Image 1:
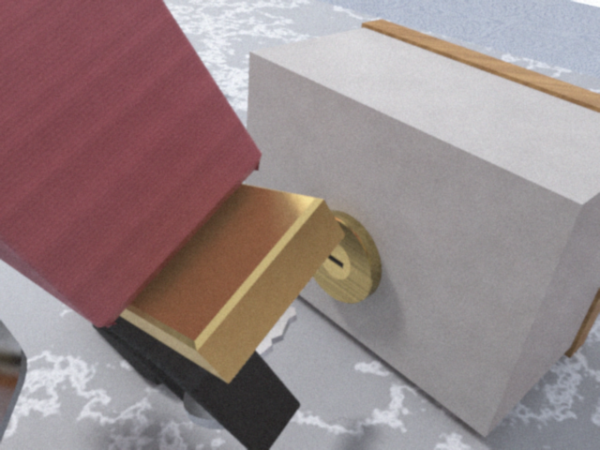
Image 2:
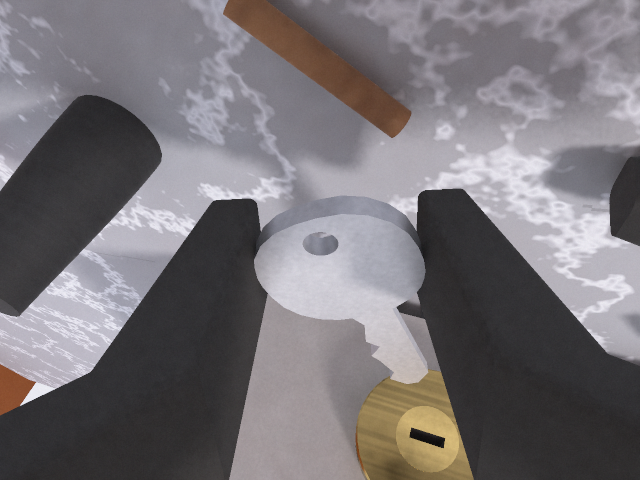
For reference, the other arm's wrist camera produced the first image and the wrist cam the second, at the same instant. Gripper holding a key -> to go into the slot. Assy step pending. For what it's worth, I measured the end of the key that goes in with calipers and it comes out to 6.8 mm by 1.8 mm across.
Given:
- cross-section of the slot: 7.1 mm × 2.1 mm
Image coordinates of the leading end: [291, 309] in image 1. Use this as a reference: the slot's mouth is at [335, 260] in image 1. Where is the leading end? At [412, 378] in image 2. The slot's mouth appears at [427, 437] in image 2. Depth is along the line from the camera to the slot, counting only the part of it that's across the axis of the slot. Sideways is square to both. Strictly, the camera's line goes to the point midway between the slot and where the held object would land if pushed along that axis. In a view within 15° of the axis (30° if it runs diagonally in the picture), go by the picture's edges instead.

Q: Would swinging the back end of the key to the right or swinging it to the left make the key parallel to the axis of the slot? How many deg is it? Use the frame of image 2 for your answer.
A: 20° right
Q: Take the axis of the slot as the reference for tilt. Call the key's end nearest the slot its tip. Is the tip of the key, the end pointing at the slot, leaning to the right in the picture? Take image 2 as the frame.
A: Yes
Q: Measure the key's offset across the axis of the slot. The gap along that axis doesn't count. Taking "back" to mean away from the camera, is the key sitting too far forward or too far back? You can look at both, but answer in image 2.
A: too far back
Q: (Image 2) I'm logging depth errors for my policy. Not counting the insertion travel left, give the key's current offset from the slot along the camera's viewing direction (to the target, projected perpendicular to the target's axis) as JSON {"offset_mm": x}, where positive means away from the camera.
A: {"offset_mm": 2}
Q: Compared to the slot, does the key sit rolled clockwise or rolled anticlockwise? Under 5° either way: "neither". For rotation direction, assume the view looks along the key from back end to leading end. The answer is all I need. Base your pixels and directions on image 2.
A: Anticlockwise
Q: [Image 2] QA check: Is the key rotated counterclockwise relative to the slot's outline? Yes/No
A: Yes
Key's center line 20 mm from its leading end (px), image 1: [256, 355]
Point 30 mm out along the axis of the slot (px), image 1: [260, 301]
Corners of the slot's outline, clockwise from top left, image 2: [411, 427], [445, 438], [443, 448], [409, 437]
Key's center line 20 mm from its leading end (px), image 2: [375, 320]
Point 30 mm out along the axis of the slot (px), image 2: [450, 391]
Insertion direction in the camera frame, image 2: [0.06, 0.60, 0.80]
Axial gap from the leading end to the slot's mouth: 23 mm
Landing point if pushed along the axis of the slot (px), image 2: [402, 415]
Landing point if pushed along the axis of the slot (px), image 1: [347, 277]
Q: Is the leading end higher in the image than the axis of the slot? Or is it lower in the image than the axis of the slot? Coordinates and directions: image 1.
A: Lower
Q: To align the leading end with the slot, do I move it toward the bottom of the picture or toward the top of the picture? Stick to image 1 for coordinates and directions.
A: Up
